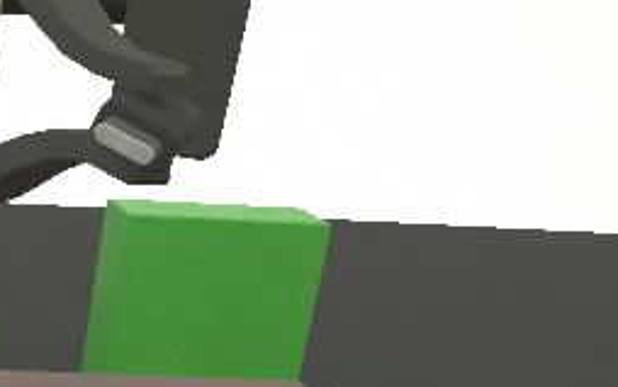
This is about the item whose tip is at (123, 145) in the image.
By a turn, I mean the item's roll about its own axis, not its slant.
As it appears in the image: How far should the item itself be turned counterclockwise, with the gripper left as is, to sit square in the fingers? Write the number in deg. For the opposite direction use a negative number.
20

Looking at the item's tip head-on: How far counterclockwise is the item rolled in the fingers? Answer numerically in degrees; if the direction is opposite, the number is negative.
-20

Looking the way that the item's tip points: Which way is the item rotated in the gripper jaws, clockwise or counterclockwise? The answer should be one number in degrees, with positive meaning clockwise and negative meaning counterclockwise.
-20
